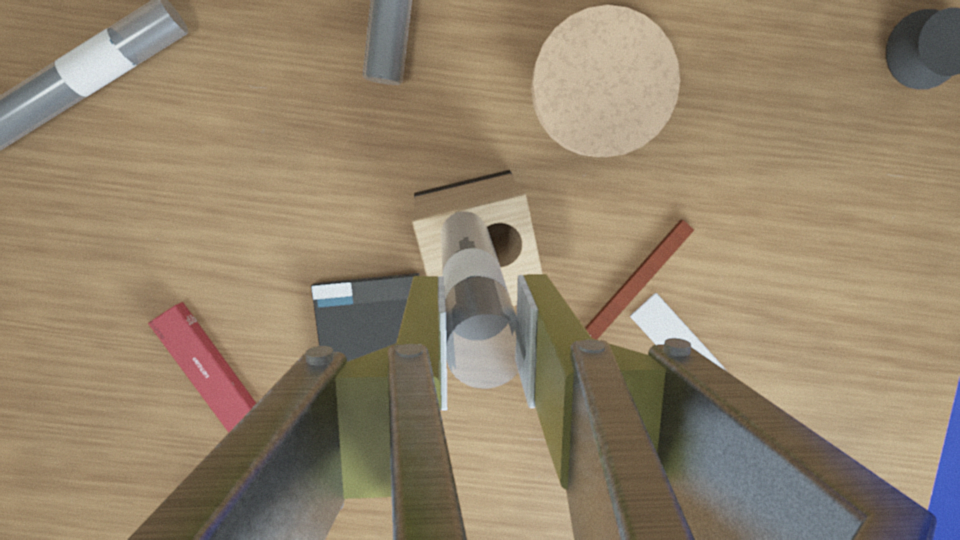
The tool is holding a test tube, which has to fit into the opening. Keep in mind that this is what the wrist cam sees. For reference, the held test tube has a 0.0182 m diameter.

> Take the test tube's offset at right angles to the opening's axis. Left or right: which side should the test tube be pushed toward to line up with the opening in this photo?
right
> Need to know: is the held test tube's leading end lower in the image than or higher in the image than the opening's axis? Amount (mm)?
higher, 7.2 mm
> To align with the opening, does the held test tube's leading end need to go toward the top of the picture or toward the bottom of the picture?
down
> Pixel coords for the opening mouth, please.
(499, 245)
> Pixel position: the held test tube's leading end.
(464, 233)
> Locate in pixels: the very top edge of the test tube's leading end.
(464, 213)
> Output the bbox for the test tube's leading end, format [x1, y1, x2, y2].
[443, 213, 485, 254]
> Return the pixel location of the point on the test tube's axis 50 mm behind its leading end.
(471, 272)
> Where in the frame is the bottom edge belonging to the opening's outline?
(499, 267)
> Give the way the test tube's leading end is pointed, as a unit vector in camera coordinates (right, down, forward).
[-0.06, -0.30, 0.95]
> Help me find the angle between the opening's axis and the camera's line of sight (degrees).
16°
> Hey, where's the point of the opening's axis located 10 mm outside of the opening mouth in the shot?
(501, 251)
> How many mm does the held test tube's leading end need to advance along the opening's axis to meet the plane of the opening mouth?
8.8 mm
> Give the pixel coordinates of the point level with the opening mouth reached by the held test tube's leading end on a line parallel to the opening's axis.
(463, 228)
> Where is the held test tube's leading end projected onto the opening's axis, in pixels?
(501, 251)
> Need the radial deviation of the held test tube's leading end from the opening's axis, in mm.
16.3 mm
